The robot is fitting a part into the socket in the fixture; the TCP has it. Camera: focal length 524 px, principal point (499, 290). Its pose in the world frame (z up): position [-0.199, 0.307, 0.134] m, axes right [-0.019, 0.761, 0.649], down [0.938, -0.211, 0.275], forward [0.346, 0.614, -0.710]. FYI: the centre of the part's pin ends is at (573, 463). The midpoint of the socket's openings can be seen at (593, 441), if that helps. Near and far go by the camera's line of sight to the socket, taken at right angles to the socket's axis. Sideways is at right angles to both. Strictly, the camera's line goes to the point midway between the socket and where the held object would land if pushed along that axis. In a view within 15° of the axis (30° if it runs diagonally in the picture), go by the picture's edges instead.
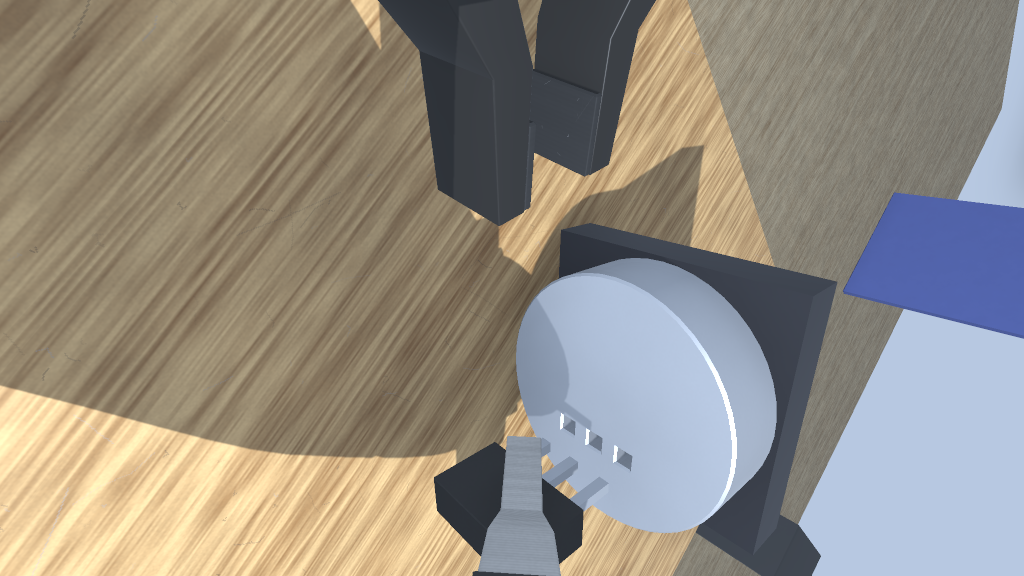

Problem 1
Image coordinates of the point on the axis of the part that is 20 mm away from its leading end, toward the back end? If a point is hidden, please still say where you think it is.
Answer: (527, 495)
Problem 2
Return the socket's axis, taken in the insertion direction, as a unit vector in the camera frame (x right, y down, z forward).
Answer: [0.76, -0.23, 0.61]
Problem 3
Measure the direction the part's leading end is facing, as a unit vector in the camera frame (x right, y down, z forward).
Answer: [0.76, -0.28, 0.58]
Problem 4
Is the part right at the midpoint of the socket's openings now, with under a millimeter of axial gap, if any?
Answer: no
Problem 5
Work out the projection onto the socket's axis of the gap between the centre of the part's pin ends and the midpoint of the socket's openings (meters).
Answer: 0.015
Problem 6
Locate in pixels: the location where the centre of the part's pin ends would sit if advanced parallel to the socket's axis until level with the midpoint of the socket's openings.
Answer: (605, 443)
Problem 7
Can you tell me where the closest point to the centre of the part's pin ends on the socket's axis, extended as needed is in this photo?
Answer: (562, 461)
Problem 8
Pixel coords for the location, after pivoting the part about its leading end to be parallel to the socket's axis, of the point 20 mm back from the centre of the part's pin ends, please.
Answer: (527, 493)
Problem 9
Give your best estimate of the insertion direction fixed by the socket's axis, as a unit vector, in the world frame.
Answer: [-0.02, 1.00, 0.00]
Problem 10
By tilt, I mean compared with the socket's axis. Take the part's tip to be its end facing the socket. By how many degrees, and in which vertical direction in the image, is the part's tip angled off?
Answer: 2° up
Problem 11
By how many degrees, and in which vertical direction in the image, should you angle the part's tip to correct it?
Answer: 2° down
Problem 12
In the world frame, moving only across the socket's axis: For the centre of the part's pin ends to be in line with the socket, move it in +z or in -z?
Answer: -z
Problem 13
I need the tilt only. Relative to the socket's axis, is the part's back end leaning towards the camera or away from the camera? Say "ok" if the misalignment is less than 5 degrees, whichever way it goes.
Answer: ok
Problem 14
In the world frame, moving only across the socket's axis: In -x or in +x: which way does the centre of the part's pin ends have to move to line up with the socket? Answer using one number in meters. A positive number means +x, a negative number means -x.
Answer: 0.002
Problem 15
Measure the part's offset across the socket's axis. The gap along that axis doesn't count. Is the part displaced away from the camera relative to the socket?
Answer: No
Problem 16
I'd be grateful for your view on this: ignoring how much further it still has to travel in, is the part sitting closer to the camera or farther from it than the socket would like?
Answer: closer
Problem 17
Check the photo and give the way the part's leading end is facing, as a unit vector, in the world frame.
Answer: [-0.07, 1.00, 0.00]
